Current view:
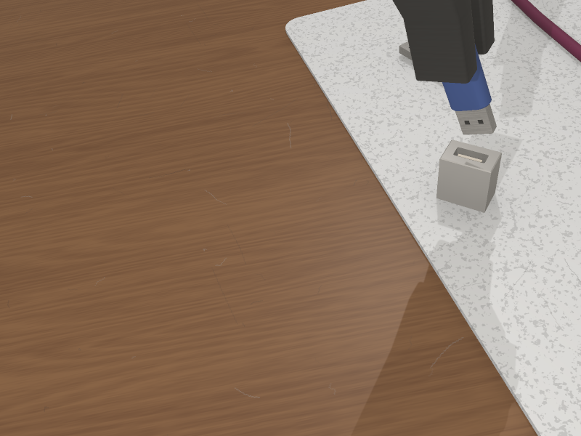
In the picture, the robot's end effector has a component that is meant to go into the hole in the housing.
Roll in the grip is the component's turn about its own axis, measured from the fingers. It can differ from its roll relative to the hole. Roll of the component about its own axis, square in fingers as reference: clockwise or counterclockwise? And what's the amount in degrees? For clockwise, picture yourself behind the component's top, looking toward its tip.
0.0 degrees
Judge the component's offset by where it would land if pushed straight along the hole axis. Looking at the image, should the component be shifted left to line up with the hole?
Yes
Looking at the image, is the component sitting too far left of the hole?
No
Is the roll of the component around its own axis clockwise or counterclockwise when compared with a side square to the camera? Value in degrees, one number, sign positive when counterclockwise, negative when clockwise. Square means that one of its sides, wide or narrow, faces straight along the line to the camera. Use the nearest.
-28.8
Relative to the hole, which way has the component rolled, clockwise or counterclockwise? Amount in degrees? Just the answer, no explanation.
0.0 degrees
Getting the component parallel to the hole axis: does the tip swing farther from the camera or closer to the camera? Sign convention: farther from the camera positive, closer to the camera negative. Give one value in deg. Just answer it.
3.5
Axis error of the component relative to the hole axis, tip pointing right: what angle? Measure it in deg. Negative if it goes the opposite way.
20.8
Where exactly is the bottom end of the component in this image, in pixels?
(479, 130)
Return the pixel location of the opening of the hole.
(470, 155)
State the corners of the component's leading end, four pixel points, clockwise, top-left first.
(467, 128), (497, 126), (493, 133), (462, 135)
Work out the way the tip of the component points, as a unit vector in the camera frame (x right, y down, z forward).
[0.42, 0.73, 0.53]
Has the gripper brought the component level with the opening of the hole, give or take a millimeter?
No
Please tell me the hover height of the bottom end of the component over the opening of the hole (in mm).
12.6 mm
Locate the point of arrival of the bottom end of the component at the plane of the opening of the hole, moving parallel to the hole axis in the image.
(476, 156)
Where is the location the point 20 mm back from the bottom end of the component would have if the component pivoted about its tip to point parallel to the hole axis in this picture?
(486, 86)
